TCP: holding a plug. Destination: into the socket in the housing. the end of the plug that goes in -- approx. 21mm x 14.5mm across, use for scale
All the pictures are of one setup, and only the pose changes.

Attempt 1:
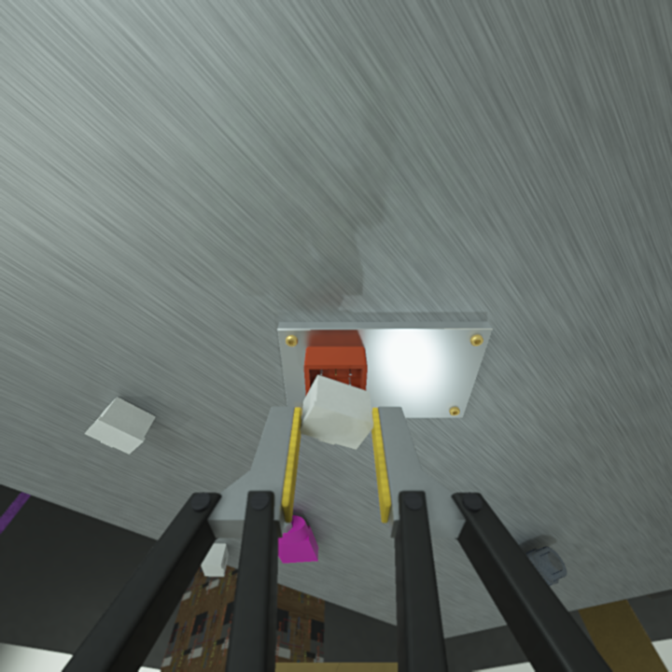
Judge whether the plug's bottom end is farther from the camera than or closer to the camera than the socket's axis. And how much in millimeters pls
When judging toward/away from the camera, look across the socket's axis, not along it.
3.3 mm closer

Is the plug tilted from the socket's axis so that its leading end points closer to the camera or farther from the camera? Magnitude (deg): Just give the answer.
1° farther

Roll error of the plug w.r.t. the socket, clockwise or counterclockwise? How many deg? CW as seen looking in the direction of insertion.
24° clockwise

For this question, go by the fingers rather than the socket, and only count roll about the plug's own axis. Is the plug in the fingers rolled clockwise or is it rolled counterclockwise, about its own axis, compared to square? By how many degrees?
24° clockwise

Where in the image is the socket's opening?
(335, 382)

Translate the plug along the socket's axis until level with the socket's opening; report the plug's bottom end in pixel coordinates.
(336, 376)

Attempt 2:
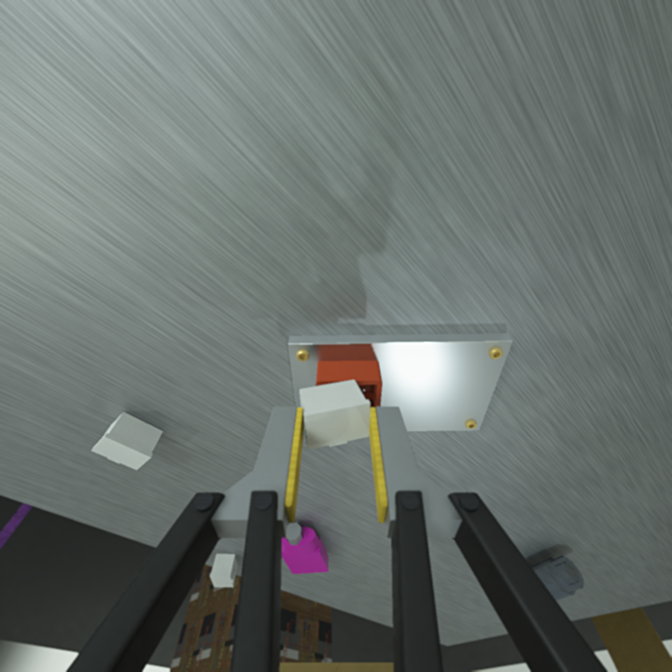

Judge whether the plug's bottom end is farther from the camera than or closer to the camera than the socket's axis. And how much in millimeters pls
3.7 mm closer

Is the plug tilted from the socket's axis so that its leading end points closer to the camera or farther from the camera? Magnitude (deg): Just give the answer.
9° farther

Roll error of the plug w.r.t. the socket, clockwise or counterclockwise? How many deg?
1° clockwise

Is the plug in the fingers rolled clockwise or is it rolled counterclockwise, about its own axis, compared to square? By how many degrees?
1° counterclockwise

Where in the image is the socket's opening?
(349, 398)

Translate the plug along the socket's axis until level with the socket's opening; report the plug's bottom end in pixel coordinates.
(328, 392)

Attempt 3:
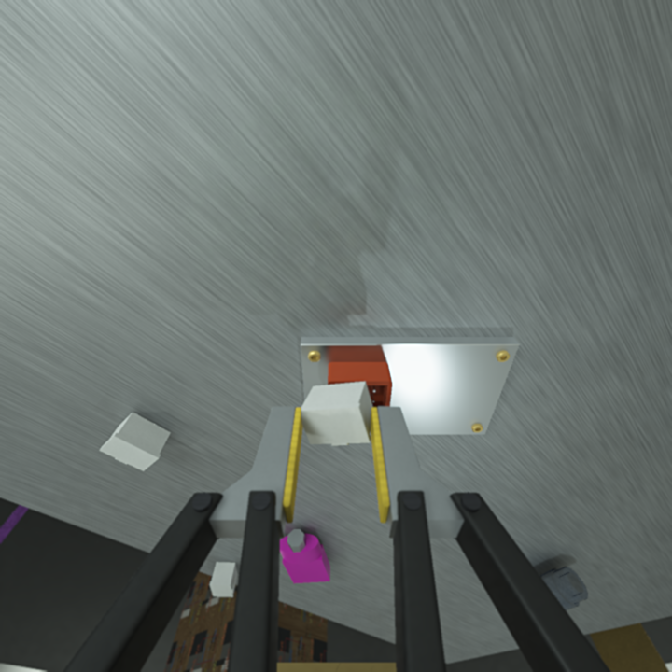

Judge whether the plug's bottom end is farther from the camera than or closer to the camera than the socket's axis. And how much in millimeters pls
5.8 mm closer

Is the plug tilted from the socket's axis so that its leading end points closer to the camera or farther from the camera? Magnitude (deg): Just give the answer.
7° farther

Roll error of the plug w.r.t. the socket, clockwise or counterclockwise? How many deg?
18° counterclockwise

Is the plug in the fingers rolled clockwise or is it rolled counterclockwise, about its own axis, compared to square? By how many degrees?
17° counterclockwise

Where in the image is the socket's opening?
(359, 399)

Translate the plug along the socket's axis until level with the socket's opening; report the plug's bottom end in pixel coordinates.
(343, 389)

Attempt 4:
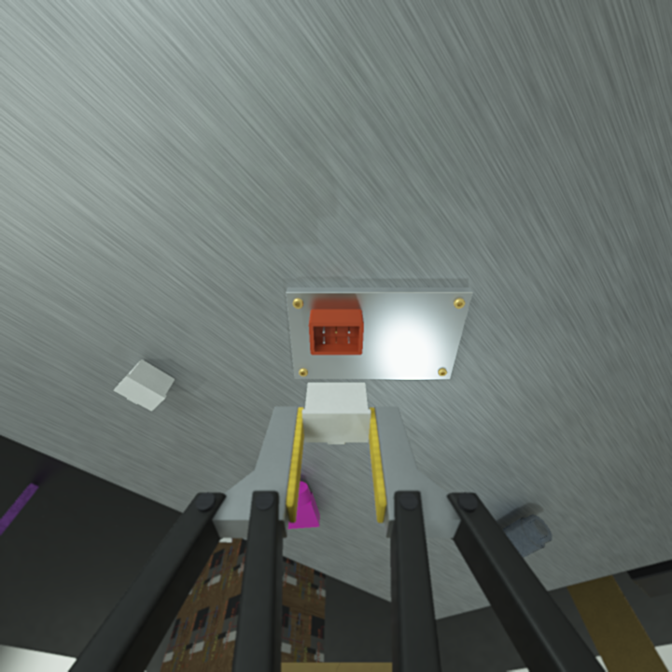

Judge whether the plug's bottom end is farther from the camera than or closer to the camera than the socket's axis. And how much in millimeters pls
0.0 mm

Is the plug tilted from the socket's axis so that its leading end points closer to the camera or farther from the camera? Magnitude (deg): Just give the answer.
0°

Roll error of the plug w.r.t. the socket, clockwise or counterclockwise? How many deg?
0°

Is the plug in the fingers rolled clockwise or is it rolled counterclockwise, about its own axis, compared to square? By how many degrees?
0°

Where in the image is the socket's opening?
(336, 339)

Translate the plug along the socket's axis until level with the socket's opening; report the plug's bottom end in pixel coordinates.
(336, 339)

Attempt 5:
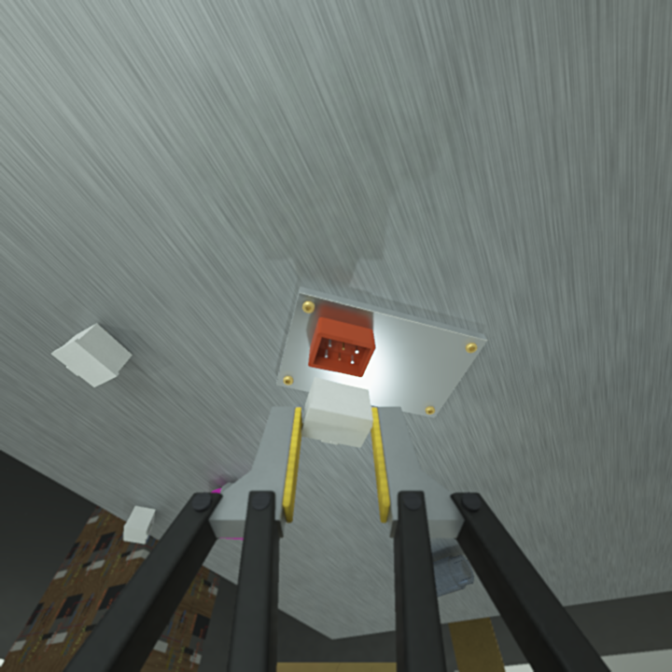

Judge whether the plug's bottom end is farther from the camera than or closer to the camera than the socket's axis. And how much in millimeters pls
2.7 mm farther

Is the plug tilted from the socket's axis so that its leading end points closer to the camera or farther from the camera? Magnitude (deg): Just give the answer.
0°

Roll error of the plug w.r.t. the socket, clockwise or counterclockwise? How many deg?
0°

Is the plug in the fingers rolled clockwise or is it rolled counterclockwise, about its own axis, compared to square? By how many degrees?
17° clockwise

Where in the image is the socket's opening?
(341, 356)

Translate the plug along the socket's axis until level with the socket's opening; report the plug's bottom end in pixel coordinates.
(336, 361)

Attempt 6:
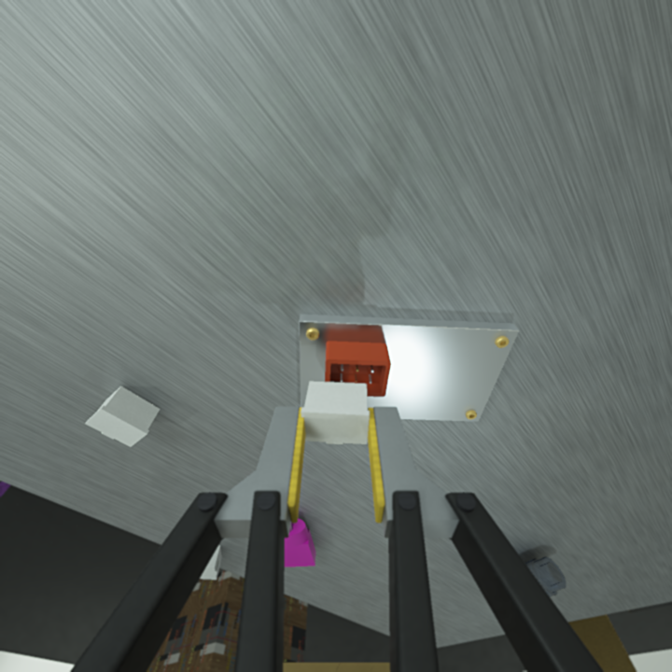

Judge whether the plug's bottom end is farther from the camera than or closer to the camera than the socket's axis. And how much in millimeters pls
0.9 mm farther

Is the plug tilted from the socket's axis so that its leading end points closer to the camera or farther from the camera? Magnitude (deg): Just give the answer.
0°

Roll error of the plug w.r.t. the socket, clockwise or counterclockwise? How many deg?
3° counterclockwise

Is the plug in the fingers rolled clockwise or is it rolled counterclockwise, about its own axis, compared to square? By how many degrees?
0°

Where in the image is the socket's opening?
(356, 379)

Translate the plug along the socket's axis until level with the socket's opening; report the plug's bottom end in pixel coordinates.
(337, 381)

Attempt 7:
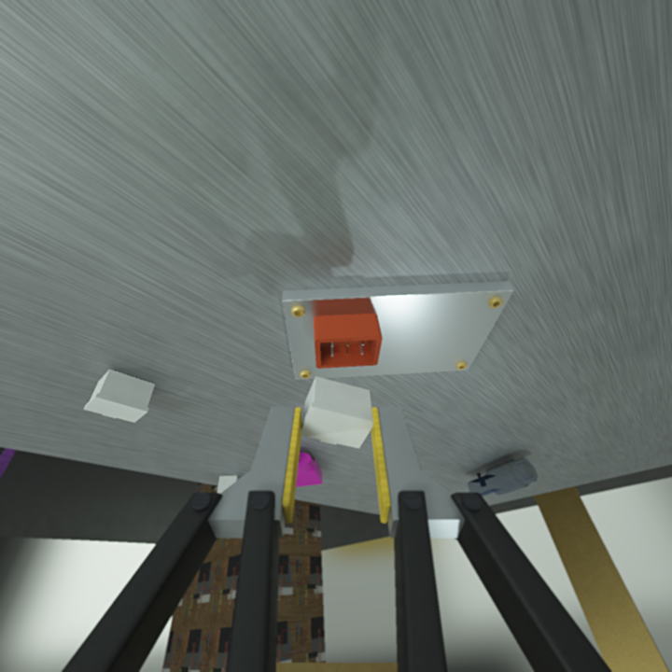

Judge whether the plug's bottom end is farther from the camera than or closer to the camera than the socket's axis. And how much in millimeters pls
6.6 mm farther

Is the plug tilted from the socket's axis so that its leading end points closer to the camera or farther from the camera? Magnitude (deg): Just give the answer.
16° farther

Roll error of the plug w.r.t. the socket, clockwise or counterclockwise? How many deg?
19° clockwise

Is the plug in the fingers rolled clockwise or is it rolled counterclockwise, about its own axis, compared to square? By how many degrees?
19° clockwise

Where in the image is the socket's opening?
(347, 353)

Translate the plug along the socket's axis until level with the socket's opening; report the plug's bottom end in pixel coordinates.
(333, 364)

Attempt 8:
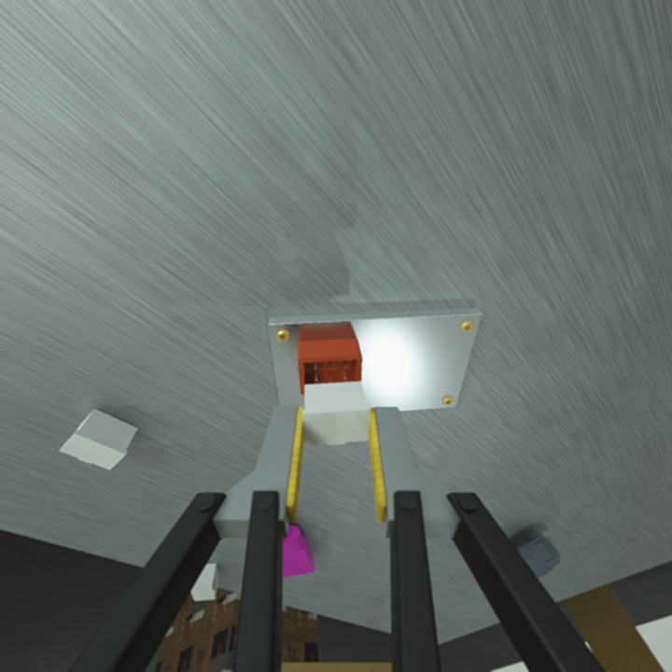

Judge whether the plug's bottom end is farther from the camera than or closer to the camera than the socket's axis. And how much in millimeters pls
1.9 mm farther

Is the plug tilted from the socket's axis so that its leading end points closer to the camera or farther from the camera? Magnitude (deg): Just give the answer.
3° farther

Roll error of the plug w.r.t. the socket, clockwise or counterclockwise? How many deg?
0°

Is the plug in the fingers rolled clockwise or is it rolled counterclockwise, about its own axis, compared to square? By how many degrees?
0°

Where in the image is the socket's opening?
(330, 375)

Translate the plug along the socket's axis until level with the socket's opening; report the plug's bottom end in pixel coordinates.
(331, 379)
